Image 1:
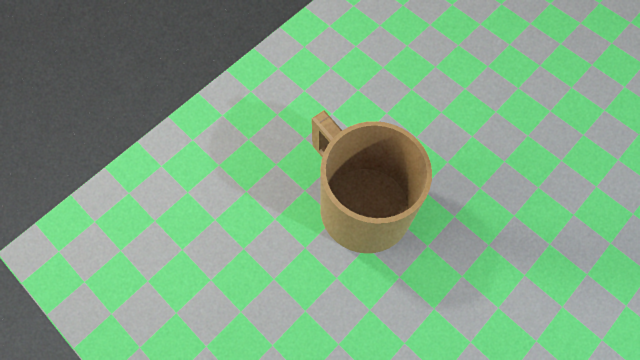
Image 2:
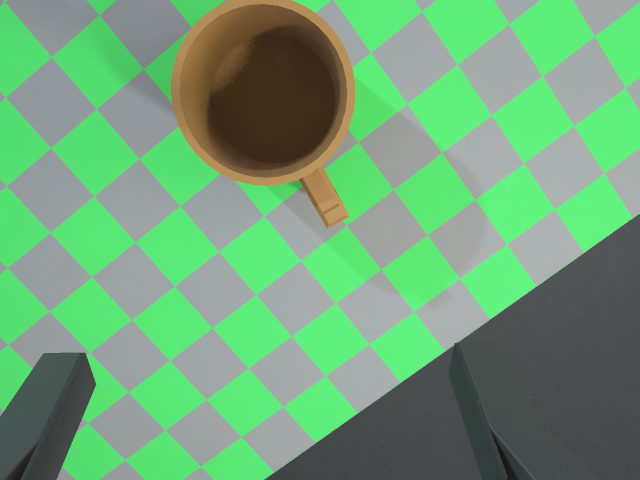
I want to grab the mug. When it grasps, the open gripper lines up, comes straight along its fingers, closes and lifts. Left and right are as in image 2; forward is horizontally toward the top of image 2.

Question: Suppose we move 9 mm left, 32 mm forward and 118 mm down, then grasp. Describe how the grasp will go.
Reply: It slips out as the fingers close.

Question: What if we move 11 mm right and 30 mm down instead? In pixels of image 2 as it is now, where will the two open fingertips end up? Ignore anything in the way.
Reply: [169, 319] and [458, 312]

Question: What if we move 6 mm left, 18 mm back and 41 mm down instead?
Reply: [129, 359] and [394, 351]

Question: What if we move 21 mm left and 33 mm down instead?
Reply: [63, 316] and [349, 309]

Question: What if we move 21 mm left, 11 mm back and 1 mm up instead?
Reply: [3, 414] and [362, 403]

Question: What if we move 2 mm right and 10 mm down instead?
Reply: [116, 349] and [448, 340]

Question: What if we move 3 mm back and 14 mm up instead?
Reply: [66, 410] and [468, 398]

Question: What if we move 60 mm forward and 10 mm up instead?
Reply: [39, 100] and [483, 95]
